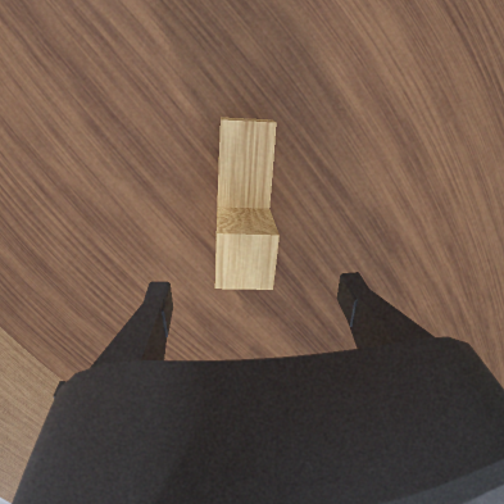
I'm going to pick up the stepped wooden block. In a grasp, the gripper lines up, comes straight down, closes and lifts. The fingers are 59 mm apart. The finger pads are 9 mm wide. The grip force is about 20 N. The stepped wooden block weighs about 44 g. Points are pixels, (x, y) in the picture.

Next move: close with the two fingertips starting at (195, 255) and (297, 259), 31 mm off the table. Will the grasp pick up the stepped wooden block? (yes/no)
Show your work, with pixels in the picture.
Way in: clear.
The fingers overlap it by 20 mm from their tips.
Width at the pads: 30 mm
Once gripped, the pads press on it head-on.
Weight: about 44 g
Center of mass: (243, 216), 21 mm horizontally from the middle of where it's gripped
The pads can hold that.
Answer: yes
